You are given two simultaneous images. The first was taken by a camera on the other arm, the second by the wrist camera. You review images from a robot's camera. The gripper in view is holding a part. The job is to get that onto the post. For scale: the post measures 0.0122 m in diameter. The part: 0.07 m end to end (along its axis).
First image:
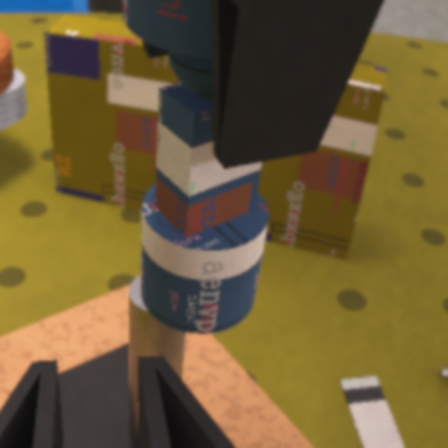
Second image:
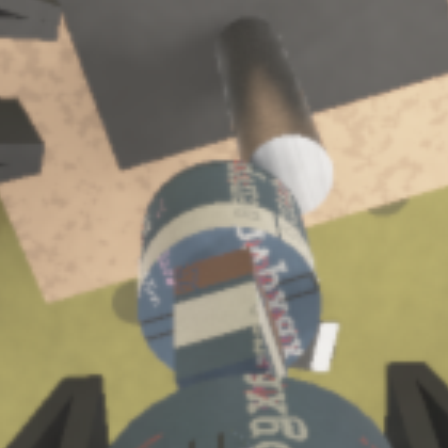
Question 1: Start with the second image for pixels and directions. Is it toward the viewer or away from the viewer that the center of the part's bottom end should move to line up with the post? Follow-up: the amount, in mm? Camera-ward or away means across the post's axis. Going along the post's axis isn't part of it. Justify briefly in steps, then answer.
The second image: leading end at (223, 233), post at (289, 177)
The first image: leading end at (197, 292), post at (159, 291)
Let g be the gap along the axis, d the offset away from the second image's camera, and s the offset to the right in the second image
s ≈ -10.3 mm
In the second image it looks 4.4 mm out along the axis: 0.42 g + 0.91 d + 0.07 s = 4.4
In the first image it looks 0.0 mm out along the axis: 0.73 g + 0.34 d + 0.59 s = 0.0
Solving: g = 7.3 mm, d = 2.3 mm
Final answer: Toward, 2.3 mm

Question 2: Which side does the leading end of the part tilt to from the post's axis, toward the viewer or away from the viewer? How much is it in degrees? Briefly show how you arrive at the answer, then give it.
If it were straight, the part would be seen about 27° from end-on
It's seen about 26° from end-on
Its back end leans 27 - 26 = 1° toward the viewer, so its leading end points away from the viewer
Final answer: Away, 1°

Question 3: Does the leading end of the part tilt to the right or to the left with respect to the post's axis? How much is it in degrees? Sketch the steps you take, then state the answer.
Leading end at (223, 233)
30 mm back along its center line: (234, 357)
If it were straight, that would be at (243, 357)
The difference has a component of 8.3 px to the left
At about 9.32 px/mm, that's 8.3 / 9.32 = 0.9 mm
Its back end leans asin(0.9 / 30) = 2° that way, so its leading end points to the right
Final answer: Right, 2°
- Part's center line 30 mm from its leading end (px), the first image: (210, 157)
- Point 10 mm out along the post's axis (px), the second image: (298, 208)
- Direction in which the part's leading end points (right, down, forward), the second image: [-0.08, -0.46, 0.88]
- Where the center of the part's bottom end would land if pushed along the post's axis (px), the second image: (219, 210)
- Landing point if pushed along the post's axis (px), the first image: (195, 319)

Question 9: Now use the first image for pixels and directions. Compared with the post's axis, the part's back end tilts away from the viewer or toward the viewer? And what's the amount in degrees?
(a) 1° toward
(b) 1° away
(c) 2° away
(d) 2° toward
d

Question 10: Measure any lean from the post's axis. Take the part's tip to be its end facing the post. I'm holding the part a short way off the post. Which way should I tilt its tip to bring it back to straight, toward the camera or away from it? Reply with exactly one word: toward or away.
toward
